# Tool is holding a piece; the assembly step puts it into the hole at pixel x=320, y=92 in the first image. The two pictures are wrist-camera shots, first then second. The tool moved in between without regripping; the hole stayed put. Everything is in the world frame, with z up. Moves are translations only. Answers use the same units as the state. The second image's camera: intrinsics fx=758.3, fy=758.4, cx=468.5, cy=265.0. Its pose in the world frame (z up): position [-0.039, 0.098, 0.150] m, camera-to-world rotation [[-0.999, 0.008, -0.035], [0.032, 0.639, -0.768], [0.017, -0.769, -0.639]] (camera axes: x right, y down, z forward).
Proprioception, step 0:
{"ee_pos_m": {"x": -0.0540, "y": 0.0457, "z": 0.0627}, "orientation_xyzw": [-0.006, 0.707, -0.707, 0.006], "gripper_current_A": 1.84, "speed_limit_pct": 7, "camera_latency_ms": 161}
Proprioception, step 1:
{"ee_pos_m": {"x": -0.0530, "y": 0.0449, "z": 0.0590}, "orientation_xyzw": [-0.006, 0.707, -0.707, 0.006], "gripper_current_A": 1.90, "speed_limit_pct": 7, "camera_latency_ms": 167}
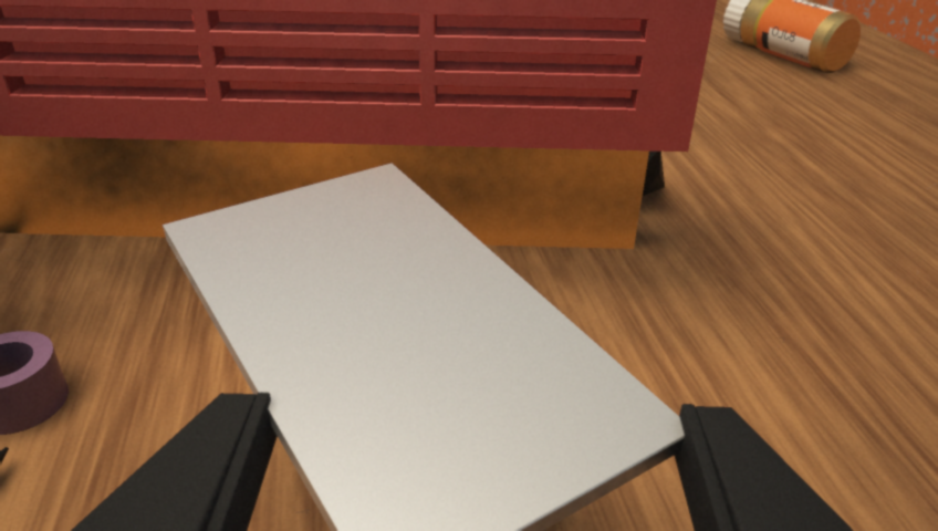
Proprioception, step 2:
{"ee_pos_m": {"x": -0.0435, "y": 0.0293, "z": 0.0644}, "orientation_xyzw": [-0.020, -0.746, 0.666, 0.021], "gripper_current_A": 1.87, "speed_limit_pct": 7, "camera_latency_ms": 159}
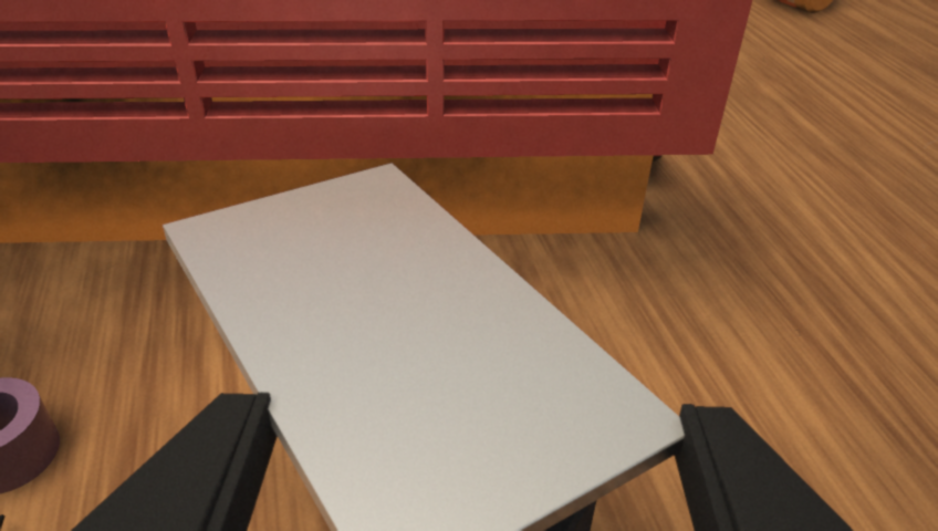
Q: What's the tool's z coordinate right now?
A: 0.0644
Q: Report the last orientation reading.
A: [-0.020, -0.746, 0.666, 0.021]
